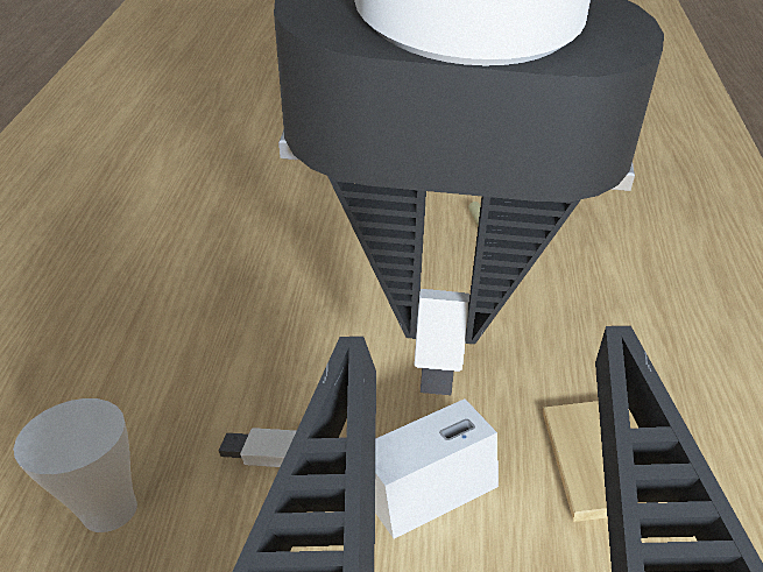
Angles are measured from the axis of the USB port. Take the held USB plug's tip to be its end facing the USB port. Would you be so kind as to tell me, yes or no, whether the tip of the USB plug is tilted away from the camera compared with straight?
No
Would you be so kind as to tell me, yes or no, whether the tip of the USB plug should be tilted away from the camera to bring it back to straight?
Yes
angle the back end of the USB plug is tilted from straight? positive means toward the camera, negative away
-9°
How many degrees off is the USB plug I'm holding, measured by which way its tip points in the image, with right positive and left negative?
-8°
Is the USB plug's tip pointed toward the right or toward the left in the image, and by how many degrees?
Toward the left, 8°
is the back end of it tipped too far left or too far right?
right
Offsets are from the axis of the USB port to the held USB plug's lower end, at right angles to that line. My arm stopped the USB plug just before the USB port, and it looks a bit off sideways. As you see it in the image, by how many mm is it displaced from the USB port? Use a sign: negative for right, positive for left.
+7.3 mm
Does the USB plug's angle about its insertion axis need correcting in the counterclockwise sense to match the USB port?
Yes.
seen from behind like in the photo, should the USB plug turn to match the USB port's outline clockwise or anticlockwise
anticlockwise
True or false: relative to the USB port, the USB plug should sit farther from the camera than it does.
True
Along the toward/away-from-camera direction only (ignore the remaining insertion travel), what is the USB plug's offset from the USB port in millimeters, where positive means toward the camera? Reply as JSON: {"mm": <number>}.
{"mm": 10.4}
